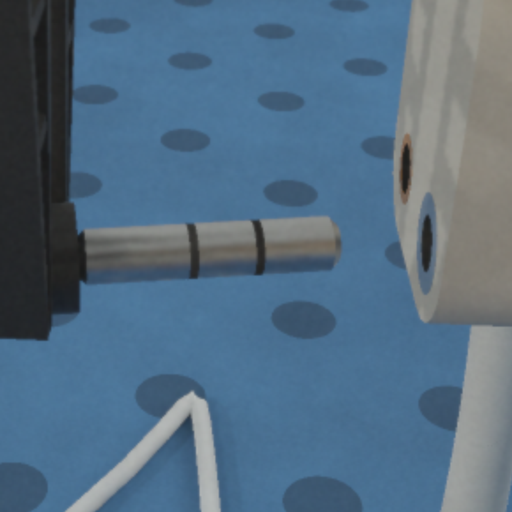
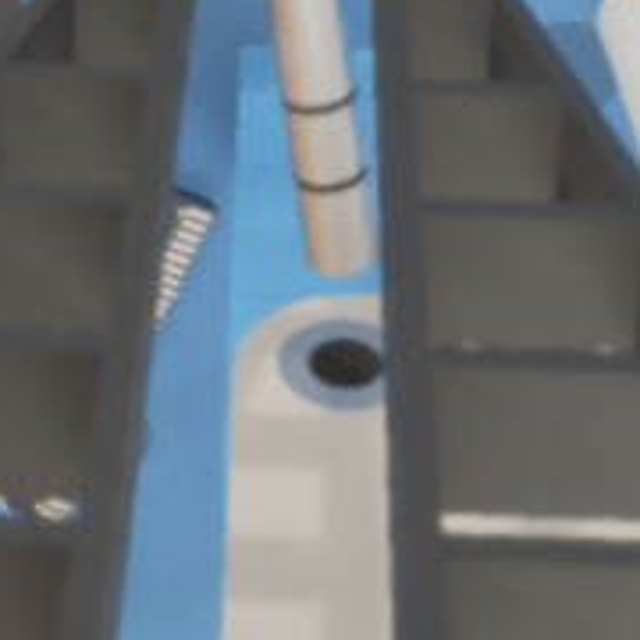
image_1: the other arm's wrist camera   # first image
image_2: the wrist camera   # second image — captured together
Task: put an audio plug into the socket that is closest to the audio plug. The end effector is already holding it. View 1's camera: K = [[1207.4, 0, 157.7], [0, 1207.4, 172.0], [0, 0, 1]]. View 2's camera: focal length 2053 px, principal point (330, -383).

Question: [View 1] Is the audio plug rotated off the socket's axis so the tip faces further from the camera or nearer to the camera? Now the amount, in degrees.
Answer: further, 8.2°
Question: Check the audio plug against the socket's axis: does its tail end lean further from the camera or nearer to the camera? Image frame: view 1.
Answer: nearer
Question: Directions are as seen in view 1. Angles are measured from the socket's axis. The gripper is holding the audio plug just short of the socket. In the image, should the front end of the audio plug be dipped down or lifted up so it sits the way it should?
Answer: down
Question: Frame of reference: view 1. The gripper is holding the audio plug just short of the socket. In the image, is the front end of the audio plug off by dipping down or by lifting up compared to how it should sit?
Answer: up
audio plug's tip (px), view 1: (336, 242)
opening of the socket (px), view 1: (426, 243)
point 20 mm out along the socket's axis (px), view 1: (253, 236)
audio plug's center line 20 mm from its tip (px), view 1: (164, 252)
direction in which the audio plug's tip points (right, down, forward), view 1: [0.99, -0.05, 0.12]
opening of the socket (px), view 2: (345, 363)
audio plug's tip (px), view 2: (343, 261)
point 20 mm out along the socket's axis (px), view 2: (356, 166)
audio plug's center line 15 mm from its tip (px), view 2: (321, 110)
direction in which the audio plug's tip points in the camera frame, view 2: [0.12, 0.94, 0.32]
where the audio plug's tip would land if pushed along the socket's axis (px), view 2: (337, 363)
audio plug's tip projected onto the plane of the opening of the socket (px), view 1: (427, 246)
